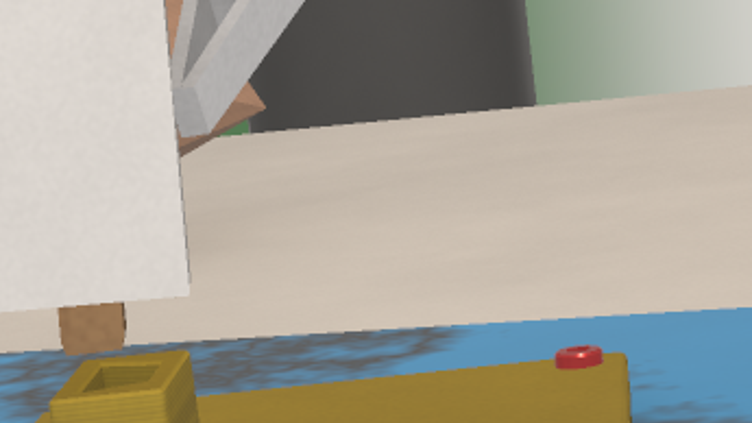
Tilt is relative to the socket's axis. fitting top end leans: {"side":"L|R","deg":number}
{"side":"R","deg":3}
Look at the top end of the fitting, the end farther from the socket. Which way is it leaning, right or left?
Right
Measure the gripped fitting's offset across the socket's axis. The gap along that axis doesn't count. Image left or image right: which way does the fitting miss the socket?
Image left
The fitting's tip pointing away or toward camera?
toward
